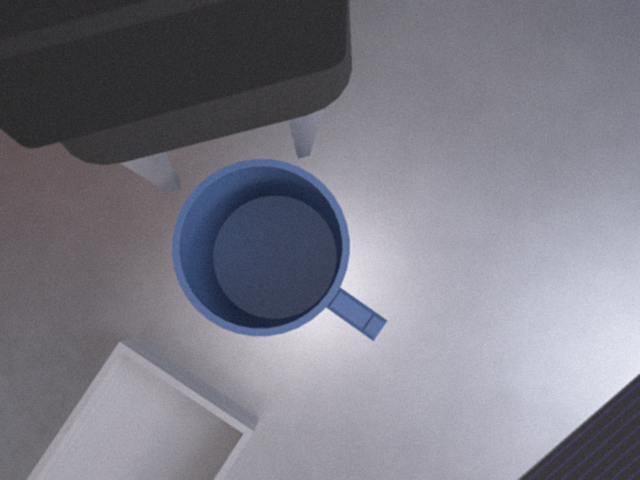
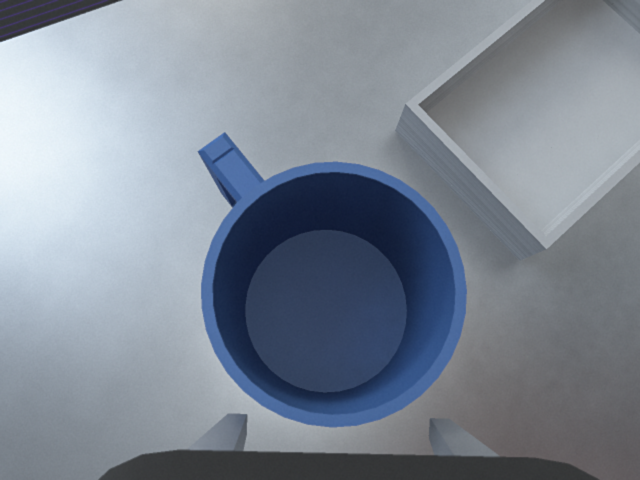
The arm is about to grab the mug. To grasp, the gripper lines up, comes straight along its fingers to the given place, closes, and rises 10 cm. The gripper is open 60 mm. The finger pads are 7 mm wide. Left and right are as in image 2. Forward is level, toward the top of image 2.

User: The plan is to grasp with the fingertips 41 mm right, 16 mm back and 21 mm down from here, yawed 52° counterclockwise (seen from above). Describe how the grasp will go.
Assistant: The fingers miss it, and close on air.
